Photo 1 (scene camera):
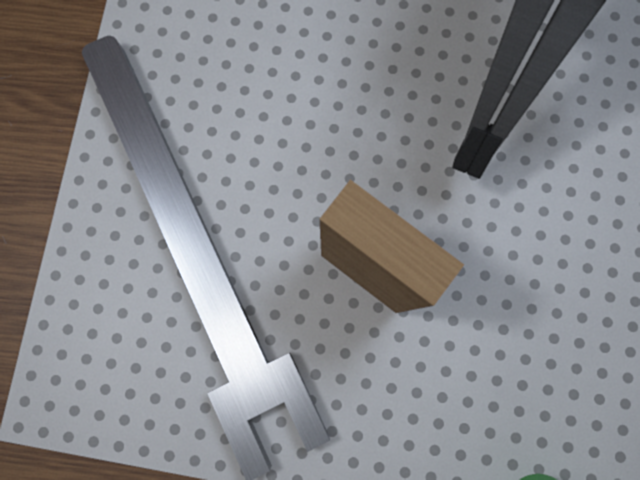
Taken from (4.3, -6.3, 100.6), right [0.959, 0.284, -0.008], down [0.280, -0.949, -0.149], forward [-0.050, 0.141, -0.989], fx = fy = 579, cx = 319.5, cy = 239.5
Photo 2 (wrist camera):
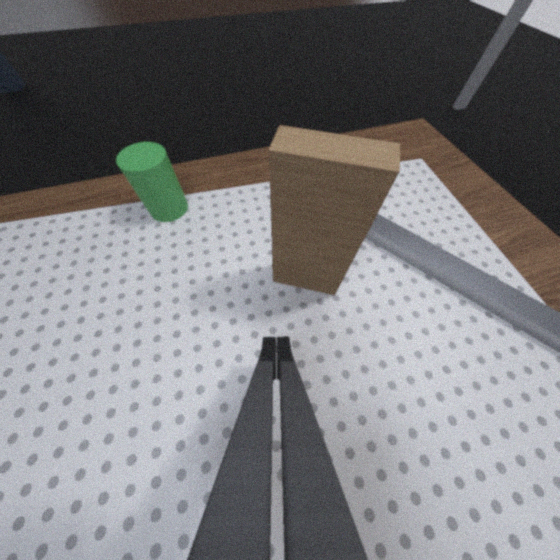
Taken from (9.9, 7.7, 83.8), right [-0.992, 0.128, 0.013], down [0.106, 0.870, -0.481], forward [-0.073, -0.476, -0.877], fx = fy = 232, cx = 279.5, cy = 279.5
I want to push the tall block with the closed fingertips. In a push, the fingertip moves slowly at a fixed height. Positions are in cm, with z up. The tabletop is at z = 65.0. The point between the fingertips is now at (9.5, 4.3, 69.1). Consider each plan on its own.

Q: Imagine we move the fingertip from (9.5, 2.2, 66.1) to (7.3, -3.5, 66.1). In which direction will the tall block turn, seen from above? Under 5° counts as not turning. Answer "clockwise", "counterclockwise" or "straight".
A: clockwise

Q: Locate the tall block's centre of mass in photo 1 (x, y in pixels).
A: (377, 259)

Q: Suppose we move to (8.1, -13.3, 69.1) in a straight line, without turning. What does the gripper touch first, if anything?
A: The tall block

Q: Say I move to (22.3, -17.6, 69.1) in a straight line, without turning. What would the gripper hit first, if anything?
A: The cylinder

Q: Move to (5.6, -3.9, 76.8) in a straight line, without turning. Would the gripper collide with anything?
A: Yes
